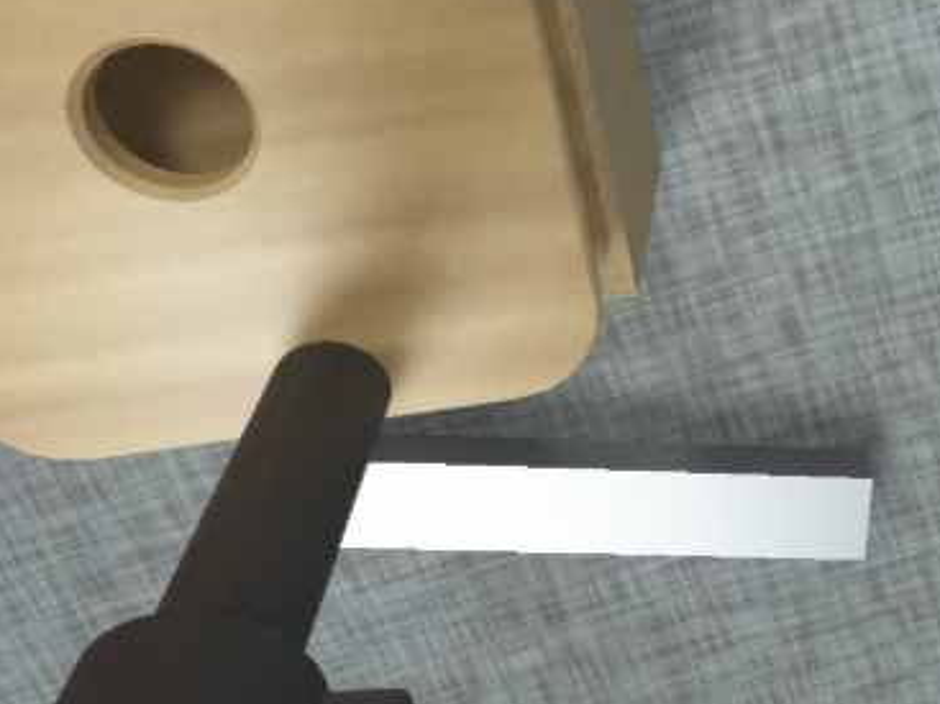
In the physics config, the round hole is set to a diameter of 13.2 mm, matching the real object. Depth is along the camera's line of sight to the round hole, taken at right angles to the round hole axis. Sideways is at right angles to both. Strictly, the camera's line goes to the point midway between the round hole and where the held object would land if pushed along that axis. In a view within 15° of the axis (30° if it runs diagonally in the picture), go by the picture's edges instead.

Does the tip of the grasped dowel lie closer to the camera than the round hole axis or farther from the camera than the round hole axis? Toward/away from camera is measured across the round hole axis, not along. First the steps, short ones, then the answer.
Tip at (332, 387), round hole at (164, 122)
Gap along the axis ≈ 1.2 mm
Pushed straight in, it lands at (335, 379)
Its miss has a component of 162.2 px farther from the camera
Scale that way ≈ 9.64 px/mm
Offset = 162.2 / 9.64 = 16.8 mm
Final answer: farther

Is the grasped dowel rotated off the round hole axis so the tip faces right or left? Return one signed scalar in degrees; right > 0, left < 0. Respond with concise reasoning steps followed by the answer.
Tip at (332, 387)
30 mm back along its center line: (216, 667)
If it were straight, that would be at (216, 667)
The difference has a component of 0.0 px right
At about 14.99 px/mm, that's 0.0 / 14.99 = 0.0 mm
Its rear end leans asin(0.0 / 30) = 0° that way
Final answer: 0

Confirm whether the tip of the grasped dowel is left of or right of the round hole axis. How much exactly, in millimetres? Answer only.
right, 22.6 mm
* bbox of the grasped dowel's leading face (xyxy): [271, 341, 391, 432]
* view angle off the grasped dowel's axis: 41 degrees
